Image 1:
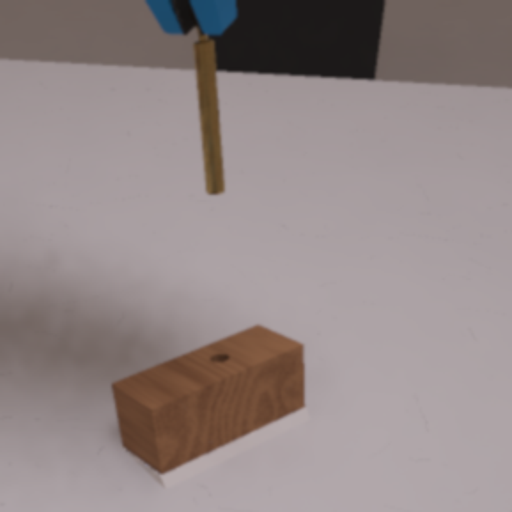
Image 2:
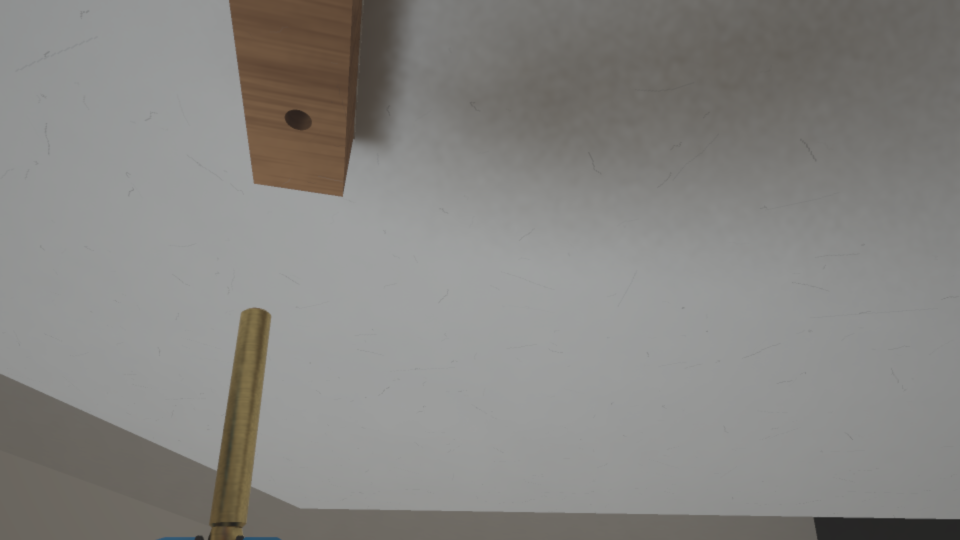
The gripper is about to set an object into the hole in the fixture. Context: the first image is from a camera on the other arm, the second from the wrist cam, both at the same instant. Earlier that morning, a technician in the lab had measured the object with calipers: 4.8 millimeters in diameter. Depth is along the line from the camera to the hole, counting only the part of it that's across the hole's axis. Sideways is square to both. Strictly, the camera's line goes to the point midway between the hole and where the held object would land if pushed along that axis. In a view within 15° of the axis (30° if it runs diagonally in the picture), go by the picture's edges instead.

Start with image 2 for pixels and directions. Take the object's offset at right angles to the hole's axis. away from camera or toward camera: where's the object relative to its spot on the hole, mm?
away from camera, 3.5 mm

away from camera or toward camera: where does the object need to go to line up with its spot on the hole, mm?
toward camera, 3.5 mm

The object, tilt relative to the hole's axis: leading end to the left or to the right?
Left

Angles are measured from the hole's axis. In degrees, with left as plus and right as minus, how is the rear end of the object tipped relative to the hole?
-5.7°

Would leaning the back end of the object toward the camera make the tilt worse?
No
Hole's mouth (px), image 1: x=219, y=358
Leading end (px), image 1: x=215, y=193
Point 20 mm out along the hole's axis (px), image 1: x=213, y=287
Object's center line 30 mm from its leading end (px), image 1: x=204, y=53
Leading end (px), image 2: x=256, y=312
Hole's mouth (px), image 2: x=298, y=120
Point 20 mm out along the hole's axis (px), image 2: x=278, y=194
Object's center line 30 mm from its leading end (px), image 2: x=230, y=508
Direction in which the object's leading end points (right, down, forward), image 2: [-0.07, -0.86, 0.50]
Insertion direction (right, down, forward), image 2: [0.00, -0.82, 0.57]
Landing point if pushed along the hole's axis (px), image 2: x=302, y=134
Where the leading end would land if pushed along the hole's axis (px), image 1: x=228, y=353

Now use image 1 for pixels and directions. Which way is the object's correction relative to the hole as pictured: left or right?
Left
